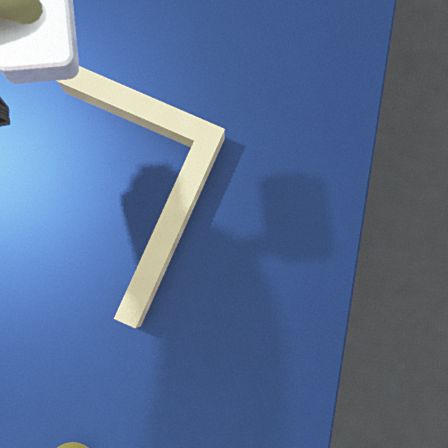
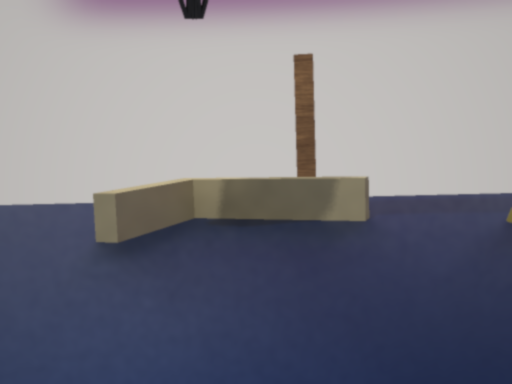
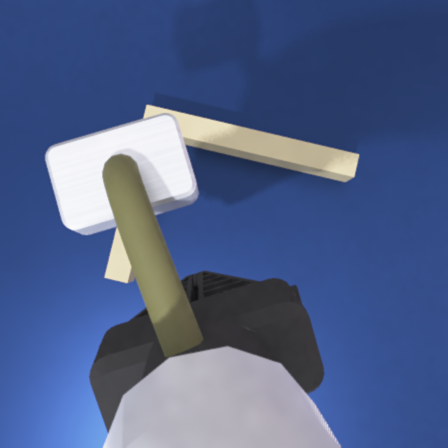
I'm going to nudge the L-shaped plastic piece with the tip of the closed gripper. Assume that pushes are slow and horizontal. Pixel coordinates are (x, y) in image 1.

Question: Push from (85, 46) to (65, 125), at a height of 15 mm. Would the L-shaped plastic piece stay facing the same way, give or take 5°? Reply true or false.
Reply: false
